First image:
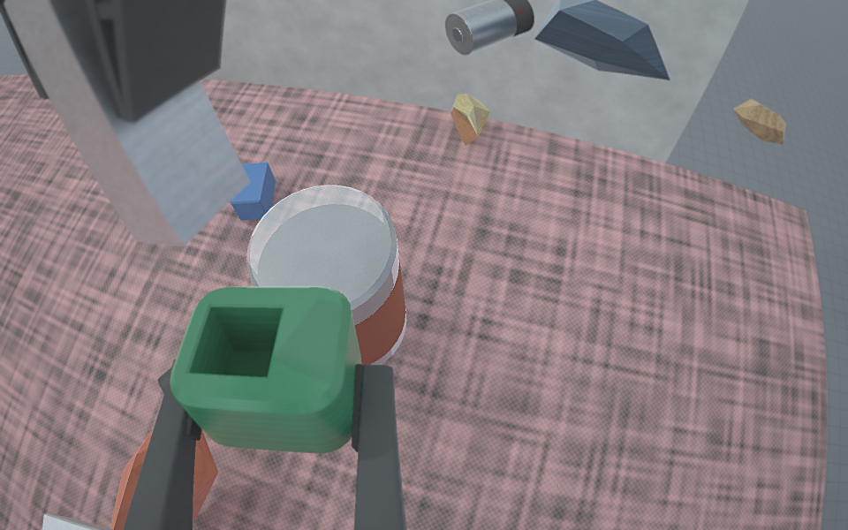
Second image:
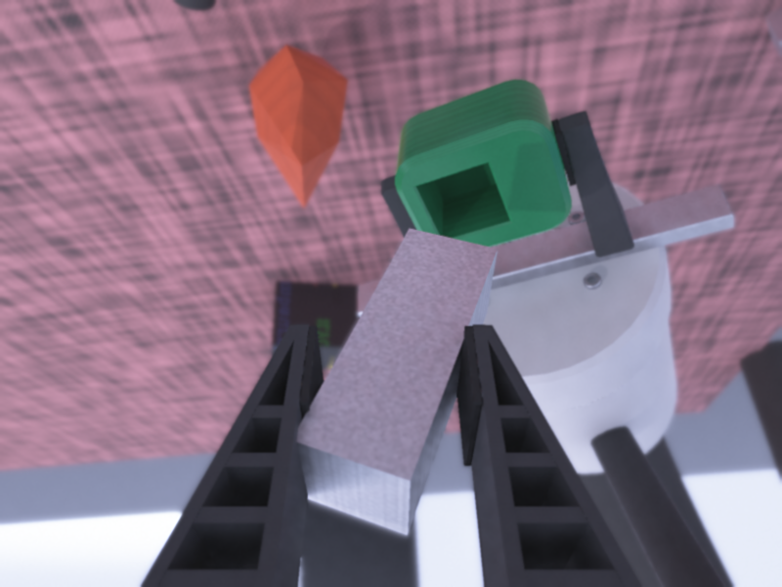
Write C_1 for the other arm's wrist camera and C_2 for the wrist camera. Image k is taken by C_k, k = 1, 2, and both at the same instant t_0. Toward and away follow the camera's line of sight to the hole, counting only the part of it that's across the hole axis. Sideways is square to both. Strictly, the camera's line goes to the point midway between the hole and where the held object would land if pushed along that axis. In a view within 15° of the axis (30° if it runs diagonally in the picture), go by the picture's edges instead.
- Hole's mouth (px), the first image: (235, 338)
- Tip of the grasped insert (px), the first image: (190, 212)
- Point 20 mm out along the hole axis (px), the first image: (201, 269)
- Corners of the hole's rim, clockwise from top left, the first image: (210, 305), (282, 306), (266, 376), (188, 371)
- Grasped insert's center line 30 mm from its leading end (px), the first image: (105, 55)
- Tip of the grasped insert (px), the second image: (449, 272)
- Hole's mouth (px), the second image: (463, 205)
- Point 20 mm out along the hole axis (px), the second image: (465, 263)
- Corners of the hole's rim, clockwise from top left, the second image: (415, 187), (488, 163), (510, 222), (442, 242)
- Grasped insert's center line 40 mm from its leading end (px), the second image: (371, 448)
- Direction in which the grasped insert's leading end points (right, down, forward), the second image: [0.35, -0.66, 0.66]
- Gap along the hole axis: 28 mm
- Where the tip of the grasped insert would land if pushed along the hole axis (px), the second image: (449, 187)
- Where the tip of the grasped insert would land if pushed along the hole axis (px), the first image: (236, 316)
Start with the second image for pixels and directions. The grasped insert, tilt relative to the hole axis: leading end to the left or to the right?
Right
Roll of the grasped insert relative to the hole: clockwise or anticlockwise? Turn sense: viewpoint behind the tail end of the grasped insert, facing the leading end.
Clockwise
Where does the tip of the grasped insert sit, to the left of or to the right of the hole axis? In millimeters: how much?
Left, 3 mm
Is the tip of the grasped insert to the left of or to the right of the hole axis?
Left
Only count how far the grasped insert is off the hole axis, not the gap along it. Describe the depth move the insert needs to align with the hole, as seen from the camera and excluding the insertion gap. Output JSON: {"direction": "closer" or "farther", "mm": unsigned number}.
{"direction": "farther", "mm": 5}
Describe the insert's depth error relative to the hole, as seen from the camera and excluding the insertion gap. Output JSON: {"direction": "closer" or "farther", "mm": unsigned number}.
{"direction": "closer", "mm": 5}
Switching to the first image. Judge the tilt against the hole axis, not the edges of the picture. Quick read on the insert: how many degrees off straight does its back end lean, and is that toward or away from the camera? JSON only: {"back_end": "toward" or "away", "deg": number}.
{"back_end": "away", "deg": 13.8}
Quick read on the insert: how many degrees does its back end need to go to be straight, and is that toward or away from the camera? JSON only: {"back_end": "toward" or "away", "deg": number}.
{"back_end": "toward", "deg": 13.8}
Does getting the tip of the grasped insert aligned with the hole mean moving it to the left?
Yes
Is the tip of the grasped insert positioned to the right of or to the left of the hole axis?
Right
